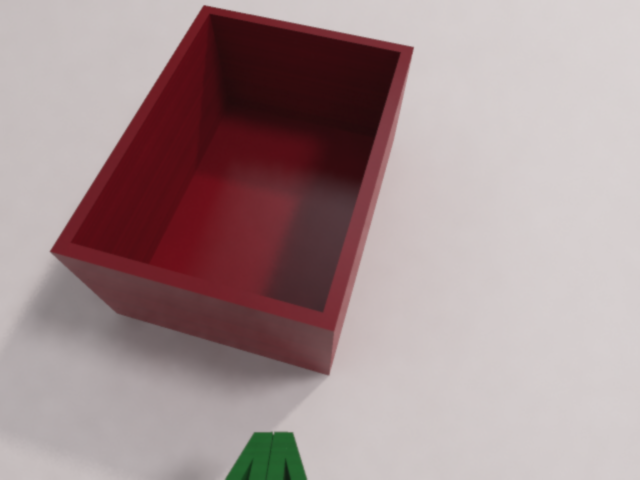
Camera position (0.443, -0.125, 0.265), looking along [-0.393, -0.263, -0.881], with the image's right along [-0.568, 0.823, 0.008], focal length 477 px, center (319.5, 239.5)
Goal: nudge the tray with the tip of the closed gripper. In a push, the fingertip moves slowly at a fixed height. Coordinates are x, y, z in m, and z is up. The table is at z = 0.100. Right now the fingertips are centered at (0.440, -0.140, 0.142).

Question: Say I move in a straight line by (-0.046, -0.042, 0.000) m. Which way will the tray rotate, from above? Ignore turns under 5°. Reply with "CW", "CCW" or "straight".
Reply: straight

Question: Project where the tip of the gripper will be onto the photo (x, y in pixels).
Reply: (255, 219)

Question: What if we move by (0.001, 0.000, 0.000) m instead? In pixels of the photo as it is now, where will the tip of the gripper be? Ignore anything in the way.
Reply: (272, 443)

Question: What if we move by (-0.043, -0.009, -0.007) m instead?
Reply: (340, 292)

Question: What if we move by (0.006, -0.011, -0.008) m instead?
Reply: (228, 438)

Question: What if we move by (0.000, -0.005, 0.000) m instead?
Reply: (257, 428)

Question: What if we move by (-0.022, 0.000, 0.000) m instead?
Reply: (325, 365)

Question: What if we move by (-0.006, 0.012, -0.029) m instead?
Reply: (327, 459)
